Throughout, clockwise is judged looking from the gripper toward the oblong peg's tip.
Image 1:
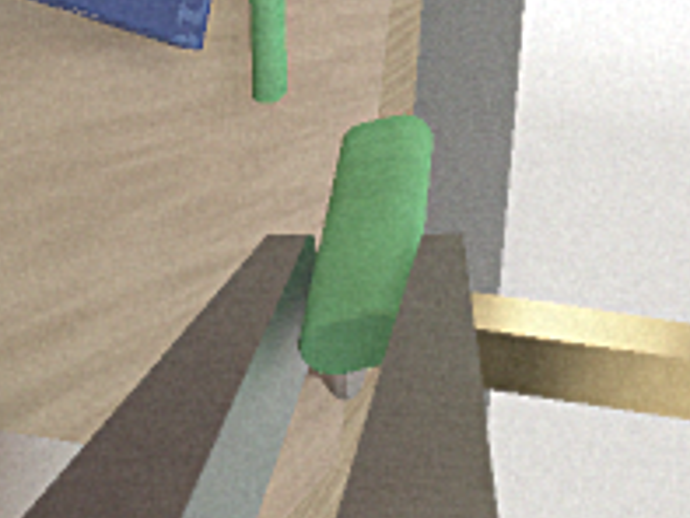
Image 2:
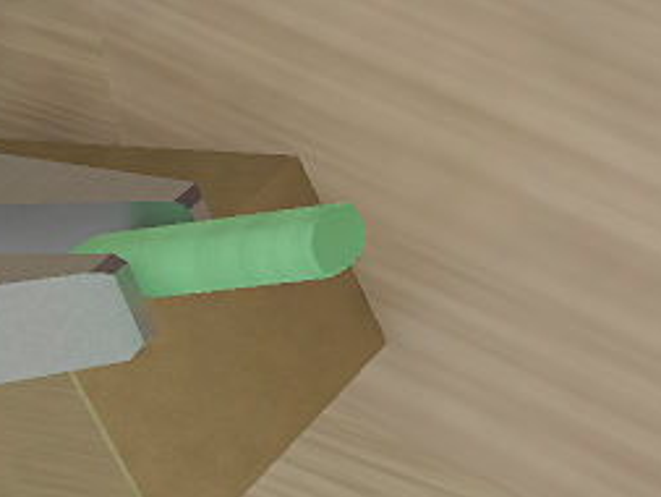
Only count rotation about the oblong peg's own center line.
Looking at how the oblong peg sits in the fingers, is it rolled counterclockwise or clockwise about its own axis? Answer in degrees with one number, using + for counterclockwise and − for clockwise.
11
